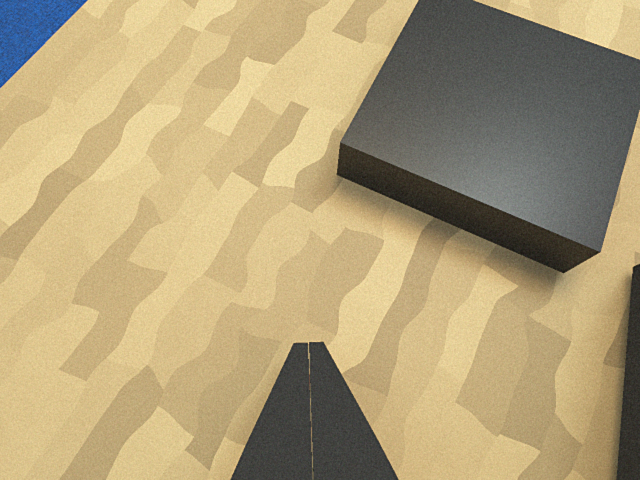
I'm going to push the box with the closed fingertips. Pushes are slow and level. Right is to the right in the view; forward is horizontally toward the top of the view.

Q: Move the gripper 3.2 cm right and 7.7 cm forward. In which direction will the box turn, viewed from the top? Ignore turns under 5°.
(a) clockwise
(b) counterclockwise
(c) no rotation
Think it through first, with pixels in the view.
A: The push goes from [308, 353] to [402, 128].
In the view, it goes mostly up.
The center of mass is at [491, 120]. Projected to the push's height, it's at [488, 125].
The push's line passes left of the center of mass.
Pushing up, left of the center of mass, turns it clockwise.
Answer: a

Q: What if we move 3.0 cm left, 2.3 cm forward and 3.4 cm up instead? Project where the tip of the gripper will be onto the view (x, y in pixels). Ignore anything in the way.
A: [181, 233]
